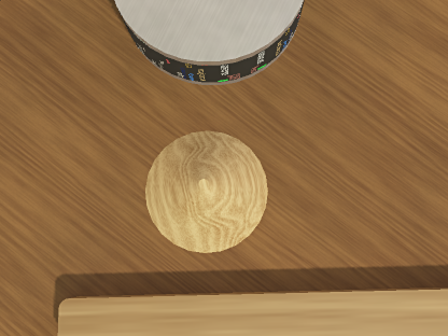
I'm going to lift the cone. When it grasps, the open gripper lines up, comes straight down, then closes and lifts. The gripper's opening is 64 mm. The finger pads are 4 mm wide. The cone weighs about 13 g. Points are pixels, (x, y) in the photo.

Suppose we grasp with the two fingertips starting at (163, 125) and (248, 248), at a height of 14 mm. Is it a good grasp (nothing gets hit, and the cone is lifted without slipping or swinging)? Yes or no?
No
